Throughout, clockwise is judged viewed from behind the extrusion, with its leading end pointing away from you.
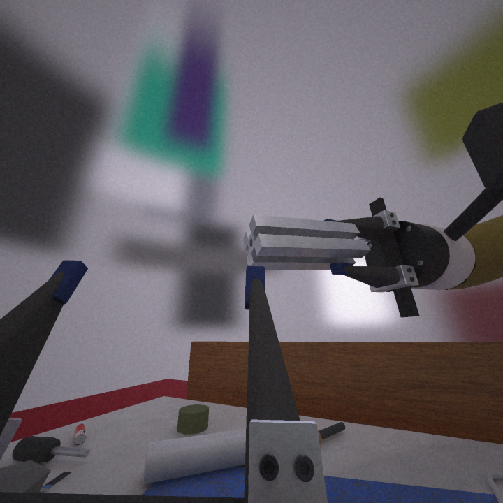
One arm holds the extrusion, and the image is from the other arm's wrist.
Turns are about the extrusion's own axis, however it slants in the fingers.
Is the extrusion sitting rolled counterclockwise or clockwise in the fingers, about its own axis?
Clockwise

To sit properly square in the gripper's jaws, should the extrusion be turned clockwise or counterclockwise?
Counterclockwise
